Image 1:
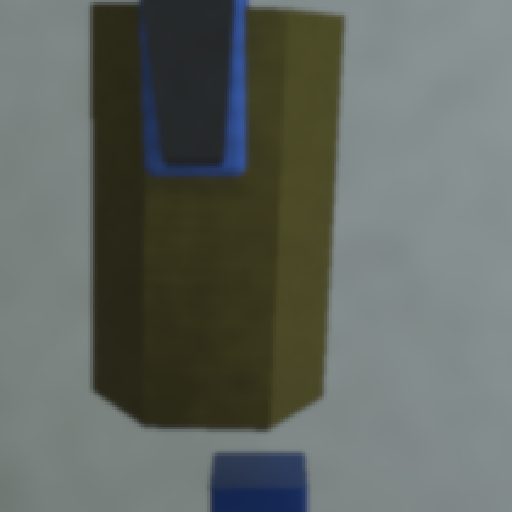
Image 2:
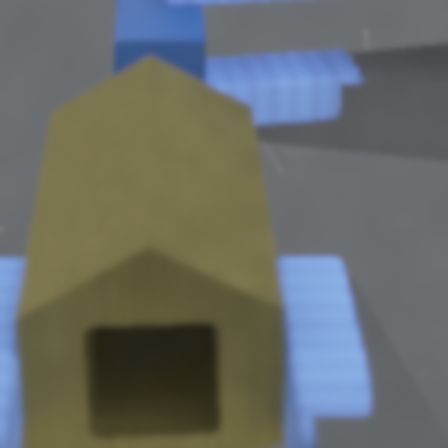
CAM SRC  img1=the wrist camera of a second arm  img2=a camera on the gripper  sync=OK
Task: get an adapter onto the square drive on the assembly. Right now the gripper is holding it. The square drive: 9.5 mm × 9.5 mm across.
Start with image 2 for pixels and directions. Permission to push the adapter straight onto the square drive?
No. Swing the adapter's rear end 3° further from the camera, pivoting on its leading end. Move the adapter 0.7 mm to the right and 4.9 mm nearer to the camera. Then slide it straight on.
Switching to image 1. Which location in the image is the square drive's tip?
(258, 469)
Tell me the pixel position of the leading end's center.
(208, 396)
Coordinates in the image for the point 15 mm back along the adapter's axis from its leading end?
(212, 245)
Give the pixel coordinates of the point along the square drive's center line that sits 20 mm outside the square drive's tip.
(256, 272)
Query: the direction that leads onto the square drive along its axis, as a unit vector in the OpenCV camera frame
[0.00, 0.96, 0.27]
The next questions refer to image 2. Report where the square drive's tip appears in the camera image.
(160, 82)
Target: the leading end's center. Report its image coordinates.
(153, 159)
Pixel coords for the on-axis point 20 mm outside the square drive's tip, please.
(160, 180)
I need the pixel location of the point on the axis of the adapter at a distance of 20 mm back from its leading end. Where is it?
(153, 264)
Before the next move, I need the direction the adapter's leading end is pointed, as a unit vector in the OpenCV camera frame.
[-0.03, -0.34, 0.94]
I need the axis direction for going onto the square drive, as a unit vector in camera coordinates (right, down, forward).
[-0.03, -0.39, 0.92]
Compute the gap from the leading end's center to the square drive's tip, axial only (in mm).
7.4 mm
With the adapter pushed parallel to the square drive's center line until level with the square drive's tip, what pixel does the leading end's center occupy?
(153, 124)
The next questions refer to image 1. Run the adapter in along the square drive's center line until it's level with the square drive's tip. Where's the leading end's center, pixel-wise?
(209, 467)
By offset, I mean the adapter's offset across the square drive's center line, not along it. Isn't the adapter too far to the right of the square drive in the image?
No
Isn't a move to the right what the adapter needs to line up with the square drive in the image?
Yes
